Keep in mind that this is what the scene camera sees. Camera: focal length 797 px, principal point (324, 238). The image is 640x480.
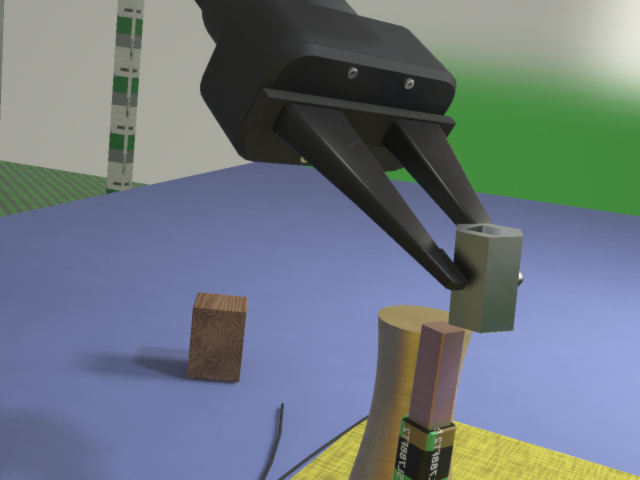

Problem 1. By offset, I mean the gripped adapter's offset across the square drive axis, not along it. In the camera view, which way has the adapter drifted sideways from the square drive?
To the right

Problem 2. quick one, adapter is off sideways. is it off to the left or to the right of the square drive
to the right

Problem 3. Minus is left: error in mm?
14 mm

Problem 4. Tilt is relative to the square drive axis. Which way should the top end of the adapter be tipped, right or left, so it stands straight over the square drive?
It should be tipped right.

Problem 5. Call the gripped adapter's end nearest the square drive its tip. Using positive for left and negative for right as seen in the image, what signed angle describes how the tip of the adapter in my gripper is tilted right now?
-3.7°

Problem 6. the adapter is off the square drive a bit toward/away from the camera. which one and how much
toward, 9 mm

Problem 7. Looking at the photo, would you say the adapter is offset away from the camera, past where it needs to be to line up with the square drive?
No
